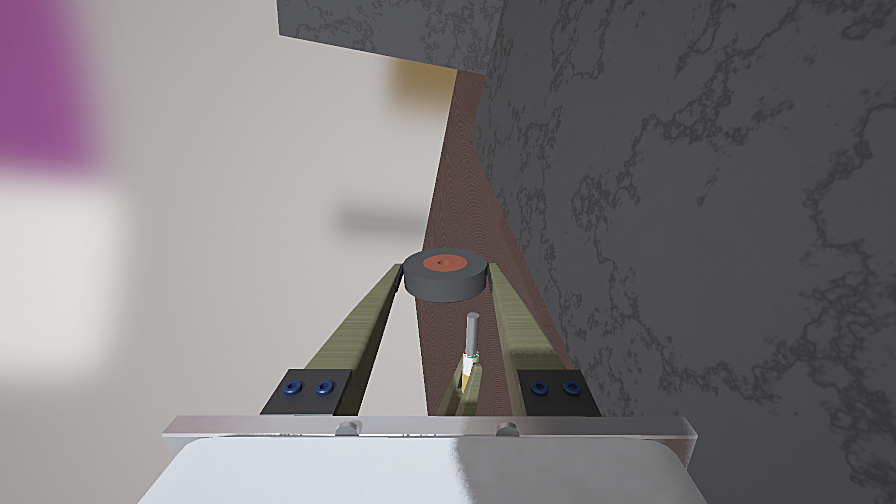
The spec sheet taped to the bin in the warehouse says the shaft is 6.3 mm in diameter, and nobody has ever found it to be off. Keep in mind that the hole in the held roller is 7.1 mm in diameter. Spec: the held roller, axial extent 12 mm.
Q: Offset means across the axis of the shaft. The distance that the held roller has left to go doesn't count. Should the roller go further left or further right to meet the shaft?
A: right

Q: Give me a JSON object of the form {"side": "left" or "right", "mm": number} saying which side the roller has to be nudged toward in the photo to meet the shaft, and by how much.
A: {"side": "right", "mm": 15.1}

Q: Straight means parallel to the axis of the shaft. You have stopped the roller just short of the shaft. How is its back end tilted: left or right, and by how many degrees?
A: Left, 2°
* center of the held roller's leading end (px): [445, 283]
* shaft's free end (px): [473, 315]
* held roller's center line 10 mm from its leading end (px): [445, 265]
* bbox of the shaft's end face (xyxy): [467, 312, 479, 318]
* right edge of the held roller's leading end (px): [486, 284]
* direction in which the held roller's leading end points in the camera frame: [0.01, 0.92, 0.38]
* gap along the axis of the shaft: 18.2 mm
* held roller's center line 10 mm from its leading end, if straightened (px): [445, 265]
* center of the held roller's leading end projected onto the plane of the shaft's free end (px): [444, 314]
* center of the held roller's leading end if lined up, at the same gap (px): [474, 284]
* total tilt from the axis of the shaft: 2°
